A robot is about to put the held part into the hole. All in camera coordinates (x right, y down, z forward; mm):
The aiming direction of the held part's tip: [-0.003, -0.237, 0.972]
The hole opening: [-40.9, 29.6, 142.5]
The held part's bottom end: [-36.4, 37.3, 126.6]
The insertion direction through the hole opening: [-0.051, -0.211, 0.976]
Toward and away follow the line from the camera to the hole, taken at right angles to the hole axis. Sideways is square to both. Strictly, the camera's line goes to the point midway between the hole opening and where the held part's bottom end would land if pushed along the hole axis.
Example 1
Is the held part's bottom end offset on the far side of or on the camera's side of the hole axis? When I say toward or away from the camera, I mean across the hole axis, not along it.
far side
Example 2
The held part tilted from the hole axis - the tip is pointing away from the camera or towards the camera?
towards
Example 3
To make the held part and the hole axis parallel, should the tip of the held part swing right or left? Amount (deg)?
2° left
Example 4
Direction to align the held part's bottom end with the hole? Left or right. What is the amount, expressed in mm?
5 mm left
